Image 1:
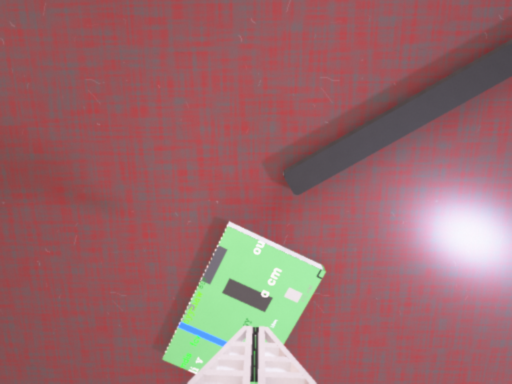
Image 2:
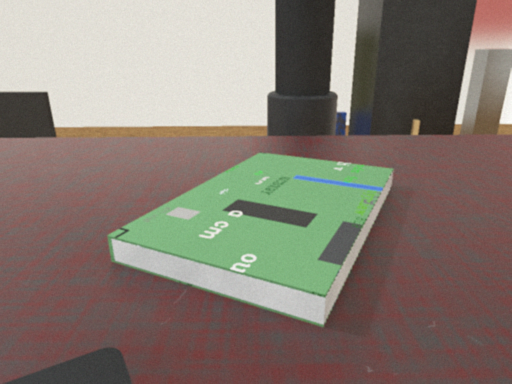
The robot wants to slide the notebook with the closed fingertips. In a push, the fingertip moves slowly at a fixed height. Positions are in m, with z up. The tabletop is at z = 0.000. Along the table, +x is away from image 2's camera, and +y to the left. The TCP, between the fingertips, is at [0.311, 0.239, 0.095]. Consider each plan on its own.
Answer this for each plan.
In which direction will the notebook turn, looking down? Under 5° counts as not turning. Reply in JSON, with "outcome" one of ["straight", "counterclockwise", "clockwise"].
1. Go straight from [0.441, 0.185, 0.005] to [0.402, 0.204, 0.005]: {"outcome": "straight"}
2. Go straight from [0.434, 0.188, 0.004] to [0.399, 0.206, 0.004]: {"outcome": "straight"}
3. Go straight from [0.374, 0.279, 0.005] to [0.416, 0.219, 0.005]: {"outcome": "clockwise"}
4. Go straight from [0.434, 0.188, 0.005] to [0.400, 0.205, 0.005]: {"outcome": "straight"}
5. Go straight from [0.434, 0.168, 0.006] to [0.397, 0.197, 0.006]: {"outcome": "straight"}
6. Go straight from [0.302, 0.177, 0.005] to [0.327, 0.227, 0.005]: {"outcome": "clockwise"}
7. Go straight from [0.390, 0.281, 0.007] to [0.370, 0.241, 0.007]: {"outcome": "straight"}
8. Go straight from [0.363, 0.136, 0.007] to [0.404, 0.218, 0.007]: {"outcome": "counterclockwise"}
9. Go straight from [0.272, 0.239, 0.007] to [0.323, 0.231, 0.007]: {"outcome": "straight"}
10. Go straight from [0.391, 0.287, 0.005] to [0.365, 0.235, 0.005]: {"outcome": "straight"}
